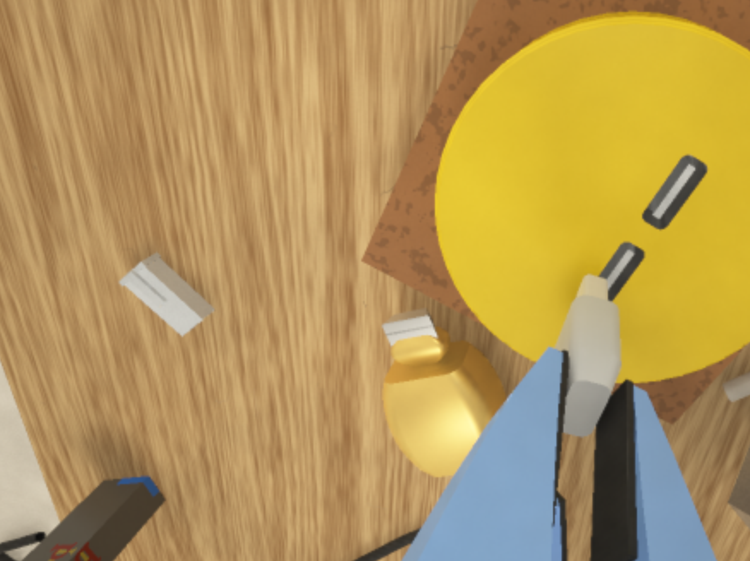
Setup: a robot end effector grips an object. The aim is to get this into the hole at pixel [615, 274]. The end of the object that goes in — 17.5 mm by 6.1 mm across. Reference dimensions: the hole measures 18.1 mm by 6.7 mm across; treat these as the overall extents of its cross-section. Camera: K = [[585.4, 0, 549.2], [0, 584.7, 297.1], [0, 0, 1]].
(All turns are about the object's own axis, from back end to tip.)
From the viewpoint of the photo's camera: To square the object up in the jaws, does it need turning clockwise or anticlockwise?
Clockwise

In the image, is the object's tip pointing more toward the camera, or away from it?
Away

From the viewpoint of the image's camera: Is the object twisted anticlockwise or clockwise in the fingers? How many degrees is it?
Anticlockwise, 13°
